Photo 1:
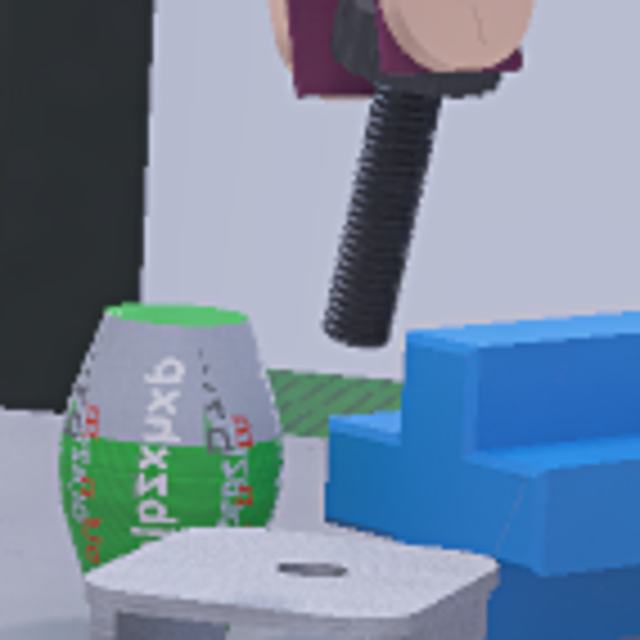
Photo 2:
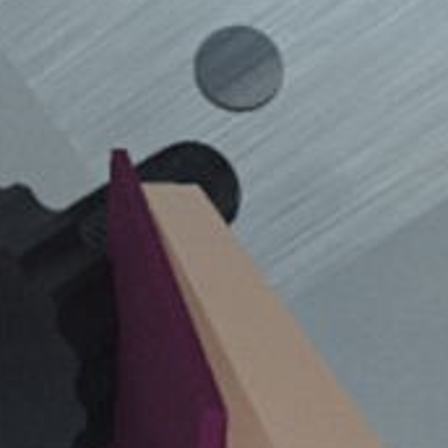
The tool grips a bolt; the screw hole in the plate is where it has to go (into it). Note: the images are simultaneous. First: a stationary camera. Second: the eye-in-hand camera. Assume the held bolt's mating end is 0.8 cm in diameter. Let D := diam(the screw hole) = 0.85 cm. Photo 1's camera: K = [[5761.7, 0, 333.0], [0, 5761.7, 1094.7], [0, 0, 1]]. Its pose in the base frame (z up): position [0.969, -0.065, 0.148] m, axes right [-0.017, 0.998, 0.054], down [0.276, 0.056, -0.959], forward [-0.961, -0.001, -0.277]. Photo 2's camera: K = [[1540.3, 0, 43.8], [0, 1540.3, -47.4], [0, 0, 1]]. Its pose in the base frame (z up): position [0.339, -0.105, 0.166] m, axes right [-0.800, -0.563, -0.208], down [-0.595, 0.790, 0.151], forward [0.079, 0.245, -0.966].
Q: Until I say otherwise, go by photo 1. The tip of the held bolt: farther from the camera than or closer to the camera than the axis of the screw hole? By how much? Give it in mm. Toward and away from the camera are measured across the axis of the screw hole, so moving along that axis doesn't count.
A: farther, 1.1 mm
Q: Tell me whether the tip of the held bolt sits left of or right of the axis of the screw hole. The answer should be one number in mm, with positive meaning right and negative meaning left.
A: 3.4
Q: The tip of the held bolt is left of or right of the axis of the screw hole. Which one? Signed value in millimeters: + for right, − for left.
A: 3.4
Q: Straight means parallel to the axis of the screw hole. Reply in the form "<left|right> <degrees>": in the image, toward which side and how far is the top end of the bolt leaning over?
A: right 9
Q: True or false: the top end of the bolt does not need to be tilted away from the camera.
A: False
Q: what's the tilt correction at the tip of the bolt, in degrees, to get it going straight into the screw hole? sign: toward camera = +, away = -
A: +13°
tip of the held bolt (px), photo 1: [355, 335]
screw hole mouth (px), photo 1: [312, 569]
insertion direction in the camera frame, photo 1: [-0.05, 0.96, 0.28]
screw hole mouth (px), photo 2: [238, 69]
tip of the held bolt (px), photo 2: [195, 188]
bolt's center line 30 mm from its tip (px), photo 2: [9, 320]
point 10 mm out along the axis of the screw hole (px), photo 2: [228, 94]
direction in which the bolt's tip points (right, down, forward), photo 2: [0.46, -0.13, 0.88]
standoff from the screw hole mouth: 26.5 mm
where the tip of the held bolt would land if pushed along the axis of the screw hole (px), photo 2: [226, 104]
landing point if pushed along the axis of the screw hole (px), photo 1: [342, 569]
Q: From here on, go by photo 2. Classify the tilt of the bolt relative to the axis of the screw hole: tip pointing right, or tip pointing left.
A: right
